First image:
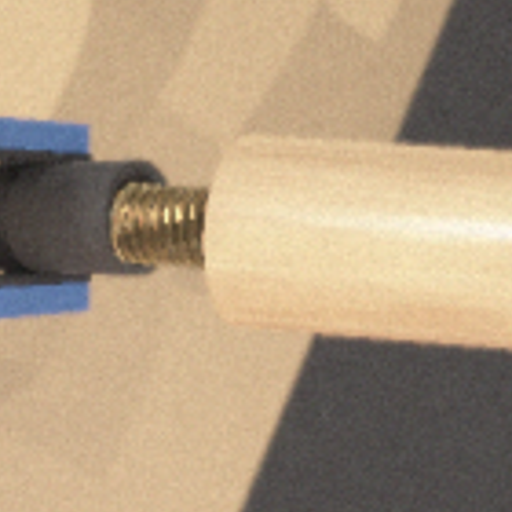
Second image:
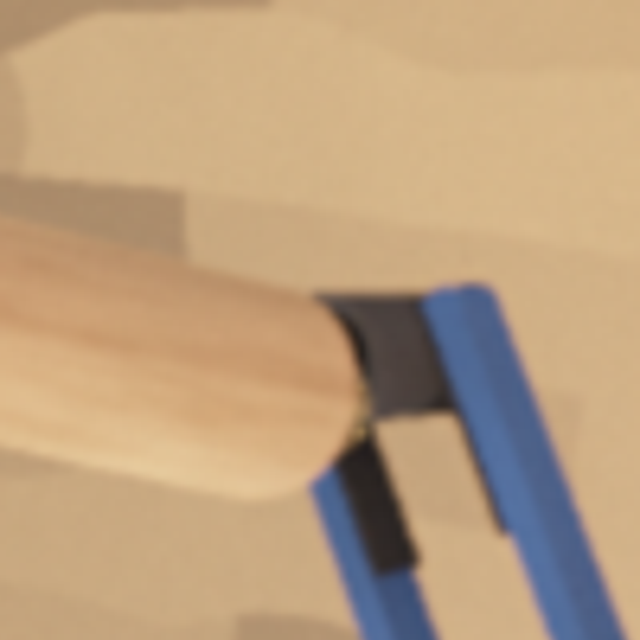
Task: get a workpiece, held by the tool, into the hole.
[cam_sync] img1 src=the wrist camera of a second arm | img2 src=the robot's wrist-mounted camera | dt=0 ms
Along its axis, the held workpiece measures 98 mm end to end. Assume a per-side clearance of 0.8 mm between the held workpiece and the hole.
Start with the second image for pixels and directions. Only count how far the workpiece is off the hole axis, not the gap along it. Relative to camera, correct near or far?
Far

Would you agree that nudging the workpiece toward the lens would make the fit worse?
Yes

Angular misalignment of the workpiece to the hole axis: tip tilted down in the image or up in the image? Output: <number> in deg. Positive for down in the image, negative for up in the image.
+9

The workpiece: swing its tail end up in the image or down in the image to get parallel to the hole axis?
down

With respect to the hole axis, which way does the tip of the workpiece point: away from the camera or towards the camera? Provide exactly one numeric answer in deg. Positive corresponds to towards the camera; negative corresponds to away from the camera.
-1

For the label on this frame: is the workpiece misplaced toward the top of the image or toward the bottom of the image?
Bottom

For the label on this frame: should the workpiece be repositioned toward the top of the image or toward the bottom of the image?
Top

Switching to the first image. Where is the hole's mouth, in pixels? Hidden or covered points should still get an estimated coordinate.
(140, 218)

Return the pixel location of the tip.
(128, 223)

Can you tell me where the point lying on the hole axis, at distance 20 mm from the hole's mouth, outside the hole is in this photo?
(277, 218)

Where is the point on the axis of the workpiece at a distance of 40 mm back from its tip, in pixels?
(458, 246)

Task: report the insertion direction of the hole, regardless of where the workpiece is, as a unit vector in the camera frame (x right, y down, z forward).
[-0.78, 0.00, 0.63]

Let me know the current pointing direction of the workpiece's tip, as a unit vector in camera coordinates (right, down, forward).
[-0.86, -0.06, 0.51]

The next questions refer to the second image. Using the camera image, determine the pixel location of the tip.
(328, 407)

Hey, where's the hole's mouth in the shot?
(317, 359)

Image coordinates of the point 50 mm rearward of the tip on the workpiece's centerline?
(66, 345)

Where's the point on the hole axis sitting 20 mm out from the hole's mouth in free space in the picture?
(222, 364)

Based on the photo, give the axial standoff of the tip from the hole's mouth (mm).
2.4 mm

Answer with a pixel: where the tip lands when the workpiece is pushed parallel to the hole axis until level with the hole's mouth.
(339, 406)

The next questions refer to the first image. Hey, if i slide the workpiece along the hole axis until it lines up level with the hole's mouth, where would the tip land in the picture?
(113, 222)
